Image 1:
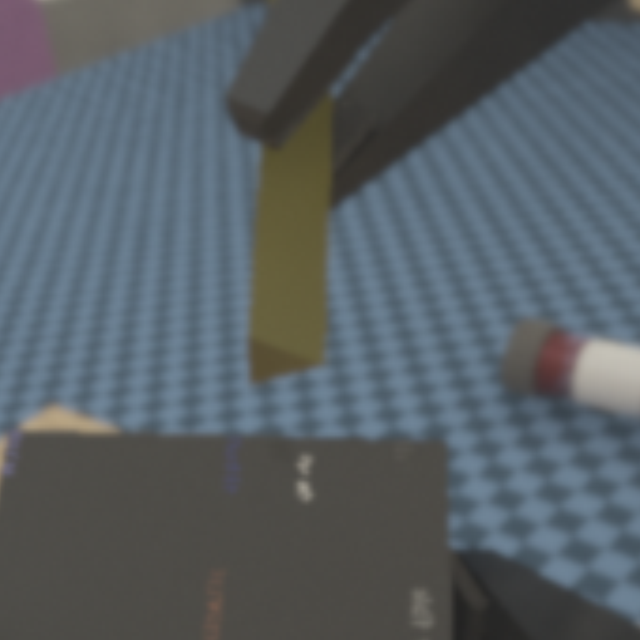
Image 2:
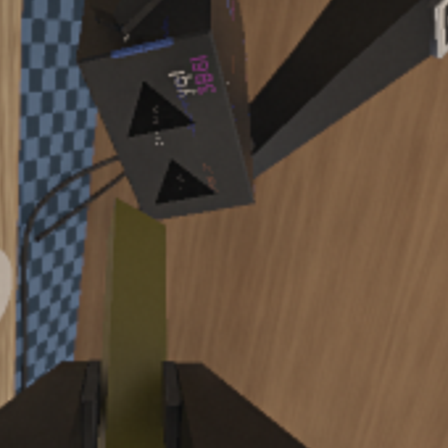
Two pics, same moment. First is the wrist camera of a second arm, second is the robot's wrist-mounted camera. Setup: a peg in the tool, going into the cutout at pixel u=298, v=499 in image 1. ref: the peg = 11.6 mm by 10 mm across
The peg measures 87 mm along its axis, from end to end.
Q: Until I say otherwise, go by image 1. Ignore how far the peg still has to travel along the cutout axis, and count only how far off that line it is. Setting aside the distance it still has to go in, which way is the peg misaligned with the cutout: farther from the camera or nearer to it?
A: Farther
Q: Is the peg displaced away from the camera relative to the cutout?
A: Yes
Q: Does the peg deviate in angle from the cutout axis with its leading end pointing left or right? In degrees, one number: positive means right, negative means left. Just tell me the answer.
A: 1.0
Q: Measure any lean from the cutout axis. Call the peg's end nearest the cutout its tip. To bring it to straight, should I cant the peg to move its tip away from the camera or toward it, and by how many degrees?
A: Tip toward the camera, 1.6°
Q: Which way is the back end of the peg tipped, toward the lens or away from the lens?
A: Toward the lens
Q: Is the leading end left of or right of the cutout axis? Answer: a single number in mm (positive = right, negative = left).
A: -4.0
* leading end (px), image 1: (273, 363)
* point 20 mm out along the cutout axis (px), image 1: (306, 354)
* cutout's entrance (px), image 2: (155, 114)
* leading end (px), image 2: (129, 221)
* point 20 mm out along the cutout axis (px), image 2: (152, 189)
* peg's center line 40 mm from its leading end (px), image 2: (124, 420)
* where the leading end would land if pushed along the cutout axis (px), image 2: (135, 137)
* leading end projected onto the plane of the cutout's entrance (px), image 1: (262, 519)
